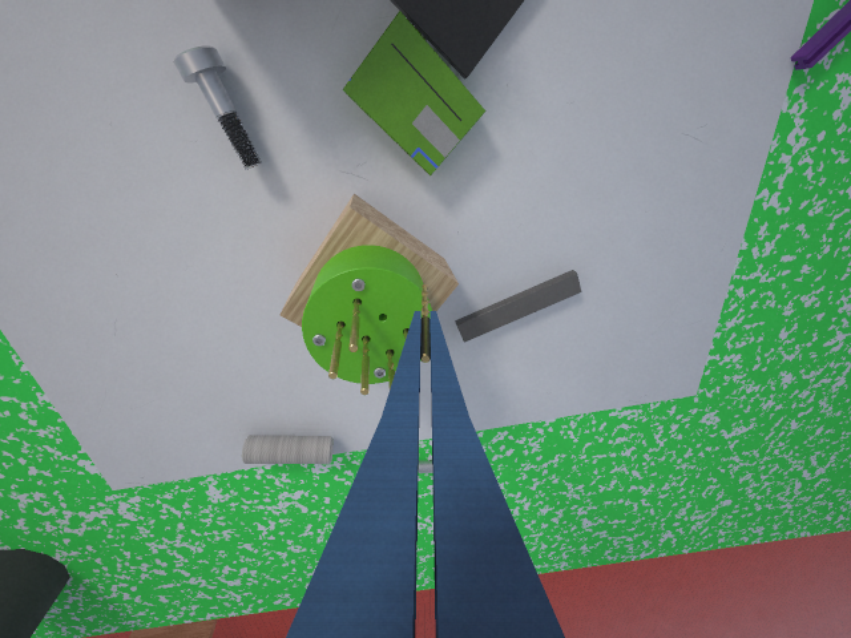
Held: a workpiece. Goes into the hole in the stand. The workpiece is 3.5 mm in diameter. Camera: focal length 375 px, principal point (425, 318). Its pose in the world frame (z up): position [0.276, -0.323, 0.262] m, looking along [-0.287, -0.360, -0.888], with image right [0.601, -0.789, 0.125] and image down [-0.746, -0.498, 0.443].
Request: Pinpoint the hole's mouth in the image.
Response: (382, 317)
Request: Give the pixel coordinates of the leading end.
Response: (425, 285)
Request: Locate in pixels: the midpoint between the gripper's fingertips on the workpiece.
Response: (425, 316)
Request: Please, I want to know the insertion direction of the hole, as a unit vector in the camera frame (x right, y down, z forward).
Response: [-0.13, -0.44, 0.89]
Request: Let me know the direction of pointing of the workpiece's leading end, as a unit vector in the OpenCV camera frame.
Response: [0.00, -0.49, 0.87]
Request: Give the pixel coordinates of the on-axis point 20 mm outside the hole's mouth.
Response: (383, 337)
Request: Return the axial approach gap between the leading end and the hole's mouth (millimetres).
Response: 8.7 mm
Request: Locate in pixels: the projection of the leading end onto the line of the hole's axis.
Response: (383, 325)
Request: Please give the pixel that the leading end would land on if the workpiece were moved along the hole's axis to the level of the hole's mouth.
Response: (423, 279)
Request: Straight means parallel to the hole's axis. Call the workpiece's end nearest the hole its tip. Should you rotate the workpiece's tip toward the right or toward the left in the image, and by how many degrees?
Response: Toward the left, 7°
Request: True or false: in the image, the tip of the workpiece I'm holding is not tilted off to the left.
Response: True
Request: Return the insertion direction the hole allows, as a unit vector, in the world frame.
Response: [0.00, 0.00, -1.00]
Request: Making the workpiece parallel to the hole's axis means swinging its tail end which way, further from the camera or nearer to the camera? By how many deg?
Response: nearer, 2°
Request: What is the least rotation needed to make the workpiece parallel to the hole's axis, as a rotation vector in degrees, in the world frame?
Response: [4, 6, 0]
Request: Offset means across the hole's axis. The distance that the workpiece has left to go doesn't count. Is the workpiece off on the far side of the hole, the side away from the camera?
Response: No
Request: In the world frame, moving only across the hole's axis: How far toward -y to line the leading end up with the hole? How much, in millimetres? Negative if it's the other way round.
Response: -4.4
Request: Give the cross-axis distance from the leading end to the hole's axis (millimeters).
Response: 28.4 mm
